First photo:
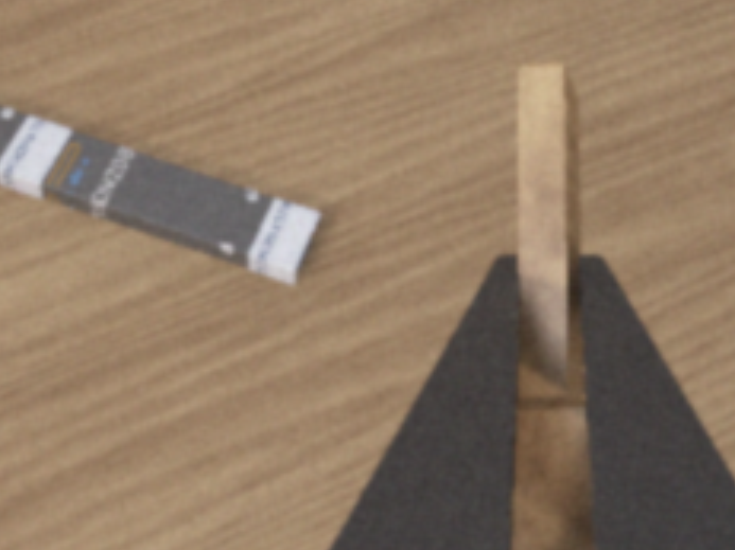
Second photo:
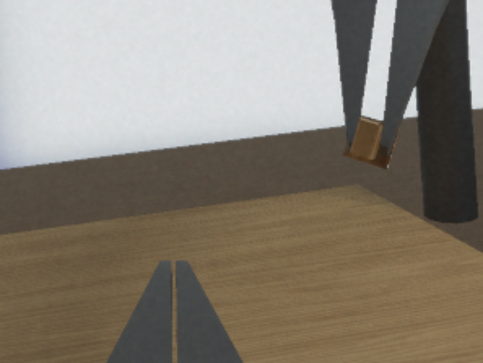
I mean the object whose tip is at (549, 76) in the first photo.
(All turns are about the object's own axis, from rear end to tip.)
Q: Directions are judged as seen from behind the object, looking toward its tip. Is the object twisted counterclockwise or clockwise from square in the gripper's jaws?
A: Counterclockwise

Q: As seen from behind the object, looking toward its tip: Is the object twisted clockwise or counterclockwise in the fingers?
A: Counterclockwise
